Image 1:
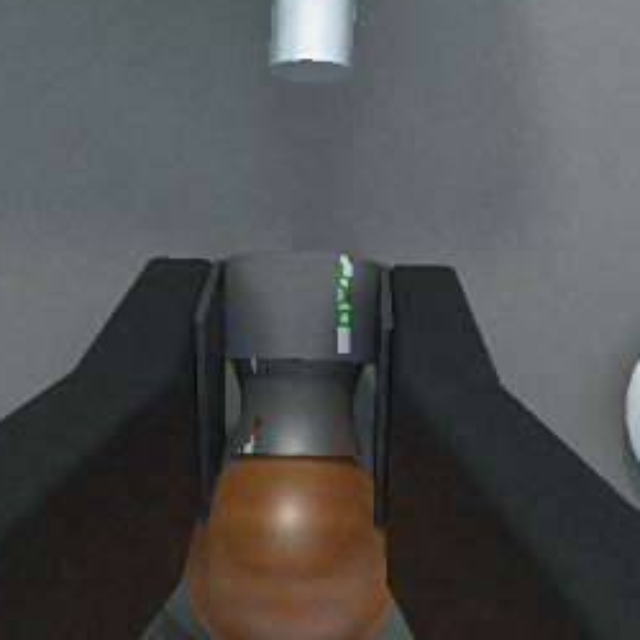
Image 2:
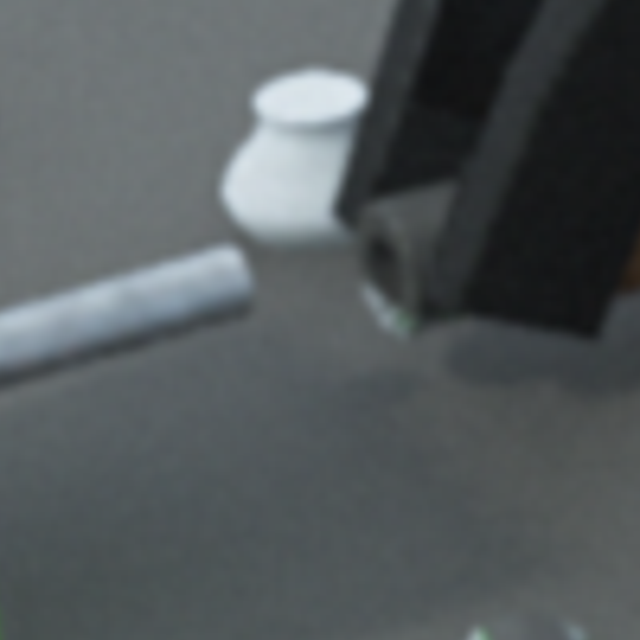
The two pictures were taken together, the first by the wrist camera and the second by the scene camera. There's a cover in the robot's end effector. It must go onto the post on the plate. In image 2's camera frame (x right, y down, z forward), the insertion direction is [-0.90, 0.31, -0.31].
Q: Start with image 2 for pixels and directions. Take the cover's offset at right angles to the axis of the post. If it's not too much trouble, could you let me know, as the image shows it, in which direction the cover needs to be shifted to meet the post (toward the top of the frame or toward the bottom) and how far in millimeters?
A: Toward the top of the frame, 3.8 mm

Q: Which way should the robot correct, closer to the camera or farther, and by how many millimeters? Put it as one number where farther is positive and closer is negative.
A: -1.5 mm

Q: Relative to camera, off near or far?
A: Far

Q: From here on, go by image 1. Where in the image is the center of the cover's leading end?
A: (301, 260)

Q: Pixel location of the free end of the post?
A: (311, 71)

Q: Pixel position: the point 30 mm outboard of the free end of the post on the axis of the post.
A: (302, 357)

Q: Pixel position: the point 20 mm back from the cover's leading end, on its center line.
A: (296, 447)

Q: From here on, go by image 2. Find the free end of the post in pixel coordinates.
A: (237, 282)

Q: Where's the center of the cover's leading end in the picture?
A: (385, 271)

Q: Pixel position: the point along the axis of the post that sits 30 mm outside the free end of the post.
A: (457, 216)

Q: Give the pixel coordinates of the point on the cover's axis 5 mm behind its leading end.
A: (421, 260)

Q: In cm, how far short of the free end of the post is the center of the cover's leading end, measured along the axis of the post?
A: 1.95 cm

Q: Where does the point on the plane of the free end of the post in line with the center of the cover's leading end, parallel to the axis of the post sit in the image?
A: (241, 314)

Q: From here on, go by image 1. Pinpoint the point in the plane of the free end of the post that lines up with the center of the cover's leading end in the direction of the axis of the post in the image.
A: (307, 81)
